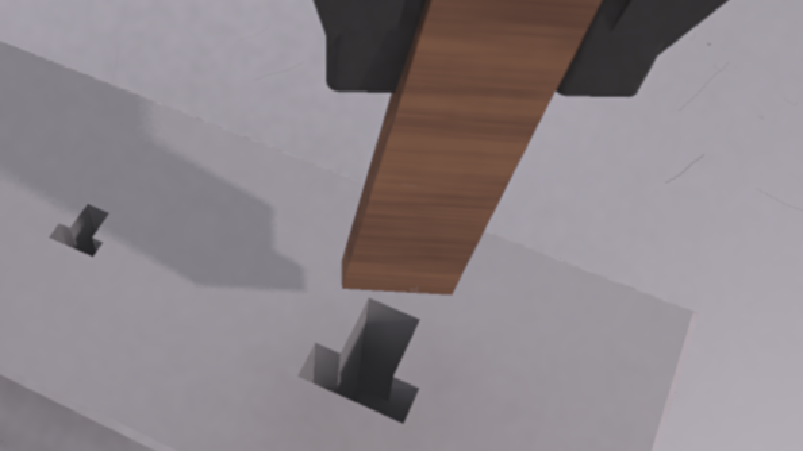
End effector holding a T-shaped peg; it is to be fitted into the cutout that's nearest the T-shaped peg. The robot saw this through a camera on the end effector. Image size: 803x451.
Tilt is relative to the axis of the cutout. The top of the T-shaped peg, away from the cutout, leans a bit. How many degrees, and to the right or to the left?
6° to the right
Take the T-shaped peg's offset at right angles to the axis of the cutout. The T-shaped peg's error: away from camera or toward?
Away from the camera.
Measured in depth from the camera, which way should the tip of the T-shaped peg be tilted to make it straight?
Toward the camera
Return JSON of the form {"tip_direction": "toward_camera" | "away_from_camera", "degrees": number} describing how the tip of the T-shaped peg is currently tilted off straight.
{"tip_direction": "away_from_camera", "degrees": 2}
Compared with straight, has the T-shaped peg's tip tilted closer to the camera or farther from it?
Farther from the camera.
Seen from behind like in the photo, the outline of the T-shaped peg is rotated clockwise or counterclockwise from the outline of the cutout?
counterclockwise
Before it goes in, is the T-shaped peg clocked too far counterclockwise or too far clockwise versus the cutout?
counterclockwise
